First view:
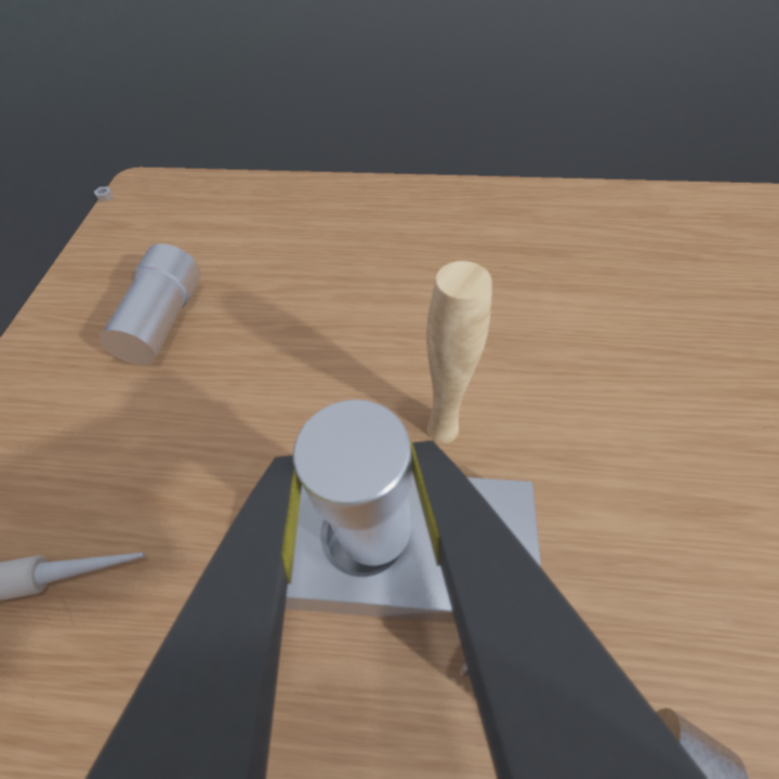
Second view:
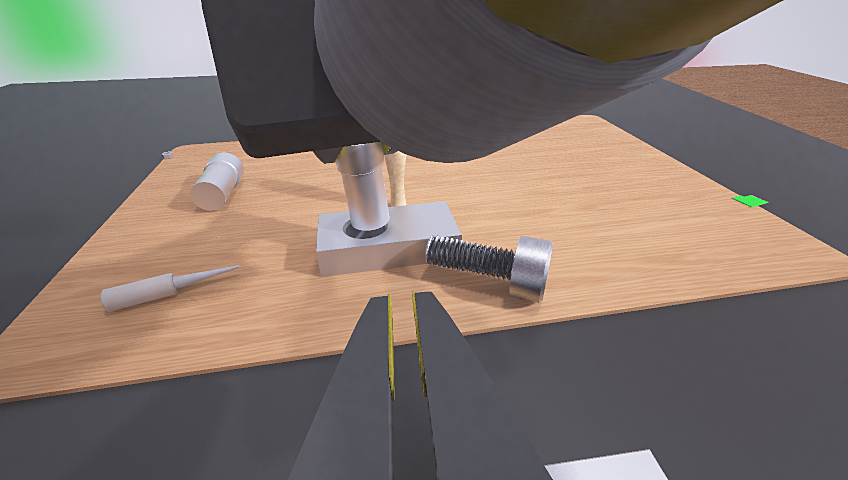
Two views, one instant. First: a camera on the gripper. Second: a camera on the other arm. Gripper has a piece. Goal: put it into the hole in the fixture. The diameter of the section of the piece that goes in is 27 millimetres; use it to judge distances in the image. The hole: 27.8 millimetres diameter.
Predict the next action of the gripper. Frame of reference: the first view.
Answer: Tilt the piece's tail end 3° to the right, pivoting on its tip. Move the piece 4 mm to the left. Then slide it straight in.
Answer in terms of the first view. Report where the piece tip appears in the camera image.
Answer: (373, 527)
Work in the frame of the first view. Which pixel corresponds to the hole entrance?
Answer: (363, 532)
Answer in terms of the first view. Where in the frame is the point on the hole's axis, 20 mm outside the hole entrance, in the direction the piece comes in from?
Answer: (359, 512)
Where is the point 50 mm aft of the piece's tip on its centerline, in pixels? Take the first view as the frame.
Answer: (356, 466)
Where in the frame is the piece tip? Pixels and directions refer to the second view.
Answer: (370, 219)
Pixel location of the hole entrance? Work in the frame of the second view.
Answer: (365, 226)
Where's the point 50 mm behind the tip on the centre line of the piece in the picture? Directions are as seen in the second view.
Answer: (358, 153)
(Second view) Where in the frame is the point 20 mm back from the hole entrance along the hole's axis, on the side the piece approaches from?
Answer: (362, 201)
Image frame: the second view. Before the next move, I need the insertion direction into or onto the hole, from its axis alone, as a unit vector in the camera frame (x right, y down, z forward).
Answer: [0.02, 0.83, 0.55]
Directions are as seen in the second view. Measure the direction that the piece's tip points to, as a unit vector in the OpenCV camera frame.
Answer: [0.07, 0.82, 0.57]
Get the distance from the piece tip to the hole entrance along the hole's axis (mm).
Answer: 4 mm
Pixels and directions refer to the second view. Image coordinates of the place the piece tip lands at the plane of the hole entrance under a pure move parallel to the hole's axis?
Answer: (370, 225)
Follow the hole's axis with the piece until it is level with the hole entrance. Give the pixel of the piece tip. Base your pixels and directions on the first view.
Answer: (374, 531)
